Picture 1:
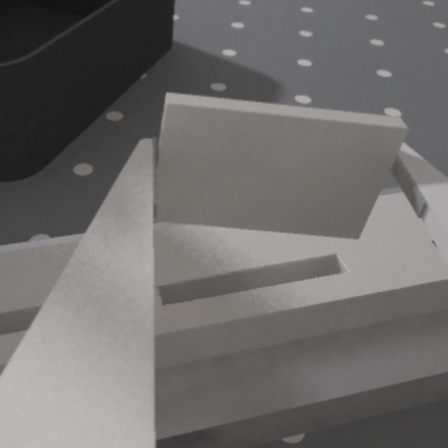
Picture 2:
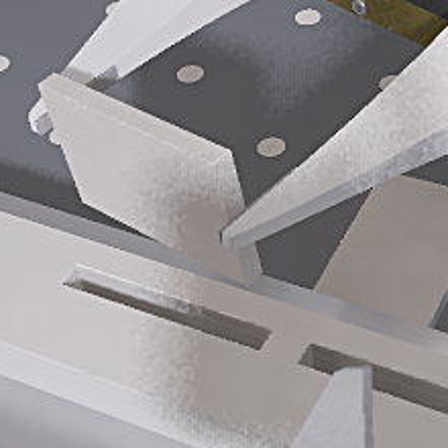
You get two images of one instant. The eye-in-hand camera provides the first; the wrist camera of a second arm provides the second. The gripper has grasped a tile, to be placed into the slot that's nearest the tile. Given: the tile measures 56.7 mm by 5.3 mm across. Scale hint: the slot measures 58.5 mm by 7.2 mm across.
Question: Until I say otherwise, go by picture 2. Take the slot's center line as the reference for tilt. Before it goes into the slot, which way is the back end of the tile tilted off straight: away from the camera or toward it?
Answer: The back end is tilted 4° away from the camera.

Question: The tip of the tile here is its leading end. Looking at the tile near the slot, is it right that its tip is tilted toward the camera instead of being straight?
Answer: Yes

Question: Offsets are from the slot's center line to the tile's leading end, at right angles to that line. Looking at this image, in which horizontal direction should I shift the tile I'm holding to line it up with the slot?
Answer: To the left.

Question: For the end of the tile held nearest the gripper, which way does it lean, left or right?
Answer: left

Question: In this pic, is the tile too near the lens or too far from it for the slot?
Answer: Too near

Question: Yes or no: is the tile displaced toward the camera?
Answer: Yes

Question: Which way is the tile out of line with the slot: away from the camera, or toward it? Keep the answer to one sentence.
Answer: It is out of line toward the camera.

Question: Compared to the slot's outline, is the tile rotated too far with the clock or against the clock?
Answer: with
